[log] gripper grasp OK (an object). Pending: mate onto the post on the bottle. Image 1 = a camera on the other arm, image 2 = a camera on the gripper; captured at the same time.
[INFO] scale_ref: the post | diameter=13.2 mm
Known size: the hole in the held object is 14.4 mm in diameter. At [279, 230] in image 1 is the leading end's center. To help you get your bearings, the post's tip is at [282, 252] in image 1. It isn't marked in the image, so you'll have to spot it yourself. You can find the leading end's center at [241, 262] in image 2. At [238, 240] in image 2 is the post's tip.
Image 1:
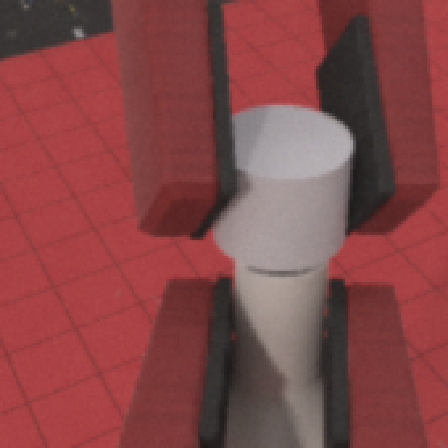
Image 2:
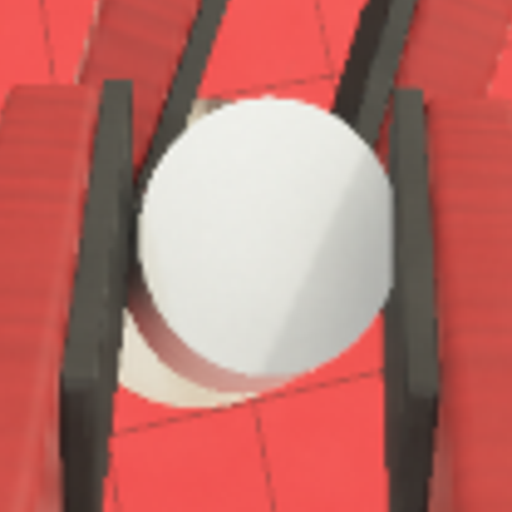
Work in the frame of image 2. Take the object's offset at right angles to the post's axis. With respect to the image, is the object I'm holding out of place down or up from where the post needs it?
down
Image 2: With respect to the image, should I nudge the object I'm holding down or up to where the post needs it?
up
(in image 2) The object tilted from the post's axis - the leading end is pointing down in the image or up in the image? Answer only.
down
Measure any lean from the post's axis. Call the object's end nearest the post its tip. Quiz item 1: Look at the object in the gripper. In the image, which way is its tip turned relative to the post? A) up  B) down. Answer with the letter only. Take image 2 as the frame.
B
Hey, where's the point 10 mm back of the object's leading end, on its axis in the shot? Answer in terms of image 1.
[282, 170]
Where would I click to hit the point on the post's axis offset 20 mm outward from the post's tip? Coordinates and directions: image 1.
[287, 121]
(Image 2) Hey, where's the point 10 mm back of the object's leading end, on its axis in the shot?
[261, 242]
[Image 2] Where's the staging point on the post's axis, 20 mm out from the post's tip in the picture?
[272, 232]
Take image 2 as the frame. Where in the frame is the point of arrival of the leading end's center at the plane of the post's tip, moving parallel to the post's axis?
[237, 262]
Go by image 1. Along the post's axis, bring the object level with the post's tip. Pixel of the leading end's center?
[278, 246]
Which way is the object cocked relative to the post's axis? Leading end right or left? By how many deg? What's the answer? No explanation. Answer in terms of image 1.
1 deg left
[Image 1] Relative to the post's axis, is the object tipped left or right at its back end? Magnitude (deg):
1 deg right
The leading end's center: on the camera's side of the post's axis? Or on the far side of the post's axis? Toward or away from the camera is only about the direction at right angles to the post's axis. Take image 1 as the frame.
far side
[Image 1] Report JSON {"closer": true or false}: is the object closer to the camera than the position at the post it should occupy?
{"closer": false}
